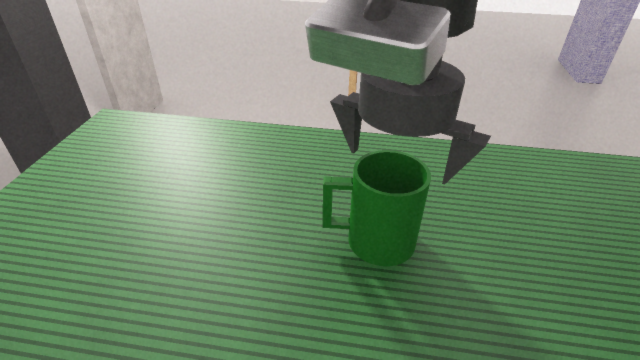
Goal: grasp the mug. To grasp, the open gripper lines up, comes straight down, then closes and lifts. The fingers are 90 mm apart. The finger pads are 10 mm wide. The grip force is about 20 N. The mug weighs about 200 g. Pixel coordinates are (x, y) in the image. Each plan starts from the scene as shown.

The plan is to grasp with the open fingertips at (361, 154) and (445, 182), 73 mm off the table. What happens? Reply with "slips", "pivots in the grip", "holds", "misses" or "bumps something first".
slips

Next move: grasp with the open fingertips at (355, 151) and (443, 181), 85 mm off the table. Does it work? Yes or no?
Yes

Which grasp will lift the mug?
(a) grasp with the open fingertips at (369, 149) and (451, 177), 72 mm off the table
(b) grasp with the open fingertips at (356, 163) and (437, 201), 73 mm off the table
(b)

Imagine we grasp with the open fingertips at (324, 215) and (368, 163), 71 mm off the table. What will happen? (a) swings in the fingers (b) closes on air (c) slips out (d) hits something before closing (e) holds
e

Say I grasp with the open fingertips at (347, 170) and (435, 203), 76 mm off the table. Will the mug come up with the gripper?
Yes

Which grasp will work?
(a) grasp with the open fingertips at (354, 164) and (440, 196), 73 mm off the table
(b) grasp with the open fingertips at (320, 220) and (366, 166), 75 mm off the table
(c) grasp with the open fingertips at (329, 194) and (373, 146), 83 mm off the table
(a)

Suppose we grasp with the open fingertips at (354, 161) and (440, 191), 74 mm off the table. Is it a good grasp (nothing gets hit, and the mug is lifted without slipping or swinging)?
Yes.
